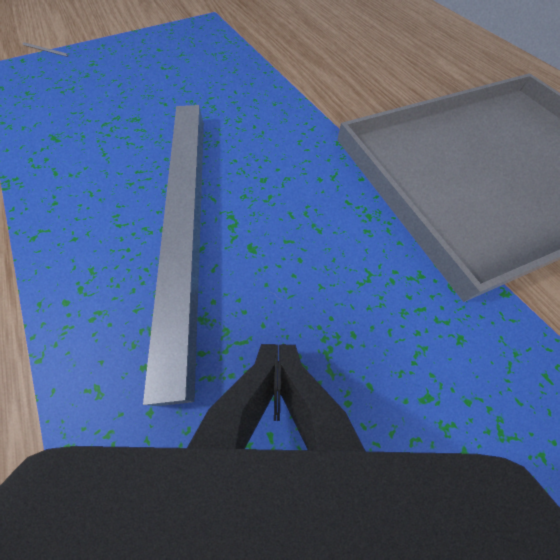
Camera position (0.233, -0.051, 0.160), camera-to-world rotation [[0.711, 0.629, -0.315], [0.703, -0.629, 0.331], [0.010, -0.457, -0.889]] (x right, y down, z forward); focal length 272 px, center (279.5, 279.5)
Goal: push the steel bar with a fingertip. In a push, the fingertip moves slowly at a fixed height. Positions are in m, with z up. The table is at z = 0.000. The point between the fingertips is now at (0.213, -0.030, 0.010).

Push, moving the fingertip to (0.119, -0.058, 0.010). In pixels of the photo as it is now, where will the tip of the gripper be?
(137, 281)

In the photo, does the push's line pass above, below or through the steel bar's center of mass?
Below it

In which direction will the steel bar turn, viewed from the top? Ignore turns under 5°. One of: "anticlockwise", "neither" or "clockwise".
clockwise

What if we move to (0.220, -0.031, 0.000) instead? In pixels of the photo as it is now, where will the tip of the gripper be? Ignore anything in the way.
(284, 372)

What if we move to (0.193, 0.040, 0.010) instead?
(332, 257)
